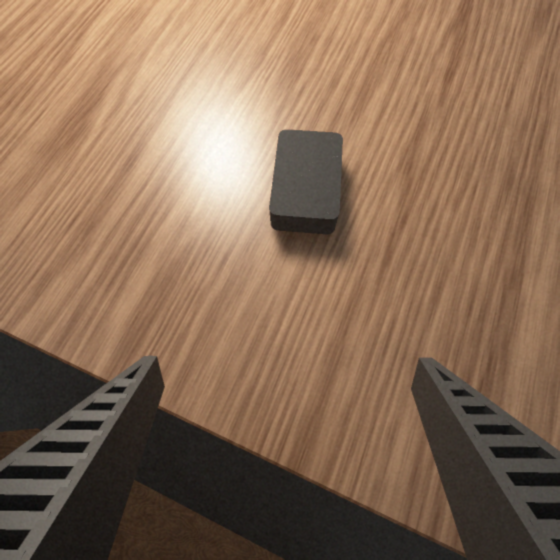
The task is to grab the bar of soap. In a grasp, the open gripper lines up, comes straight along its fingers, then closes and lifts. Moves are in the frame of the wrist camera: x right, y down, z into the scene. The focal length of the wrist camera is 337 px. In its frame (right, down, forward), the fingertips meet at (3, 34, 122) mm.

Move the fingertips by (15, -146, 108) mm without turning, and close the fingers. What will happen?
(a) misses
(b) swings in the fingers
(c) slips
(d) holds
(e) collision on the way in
a

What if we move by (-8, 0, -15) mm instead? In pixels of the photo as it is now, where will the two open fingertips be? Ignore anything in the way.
(120, 384) and (408, 386)

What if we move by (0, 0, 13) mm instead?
(172, 363) and (402, 364)

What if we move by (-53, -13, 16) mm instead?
(47, 329) and (269, 330)

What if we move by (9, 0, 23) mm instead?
(201, 357) and (414, 358)
